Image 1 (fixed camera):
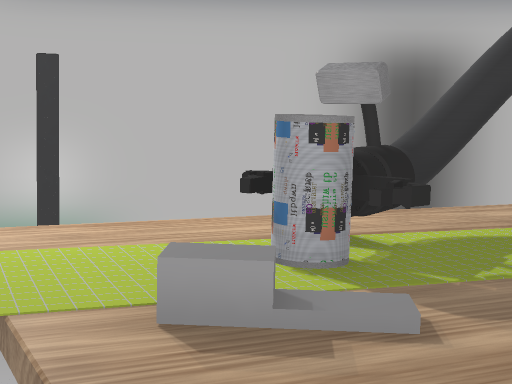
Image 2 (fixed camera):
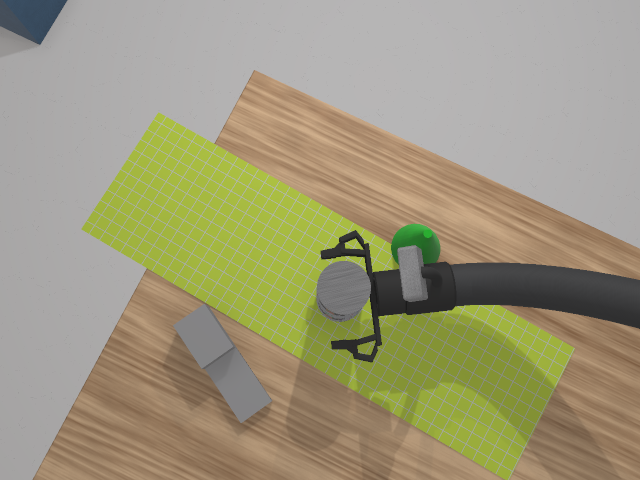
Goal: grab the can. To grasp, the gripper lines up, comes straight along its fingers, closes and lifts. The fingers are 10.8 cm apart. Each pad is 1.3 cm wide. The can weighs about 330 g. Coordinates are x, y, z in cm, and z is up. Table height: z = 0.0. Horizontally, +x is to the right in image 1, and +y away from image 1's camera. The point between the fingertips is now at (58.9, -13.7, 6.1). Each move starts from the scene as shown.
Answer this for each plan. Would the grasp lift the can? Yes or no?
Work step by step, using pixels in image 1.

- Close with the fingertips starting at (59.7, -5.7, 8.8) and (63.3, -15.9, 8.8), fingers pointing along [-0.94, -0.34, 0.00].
Open fingertips: (311, 151) and (366, 162)
Their height above the table: 8.8 cm
Way in: clear.
The fingers overlap it by 1.1 cm from their tips.
They meet a corner or a slope.
That's too steep for friction to hold.
Answer: No

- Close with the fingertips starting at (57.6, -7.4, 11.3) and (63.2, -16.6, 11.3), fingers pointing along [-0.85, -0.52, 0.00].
Open fingertips: (289, 123) and (367, 129)
Their height above the table: 11.3 cm
Way in: clear.
The fingers overlap it by 2.7 cm from their tips.
Width at the pads: 6.4 cm
Once gripped, the pads press on it about 10° from head-on.
Weight: about 330 g
Center of mass: (312, 188)
The pads can hold that.
Answer: Yes
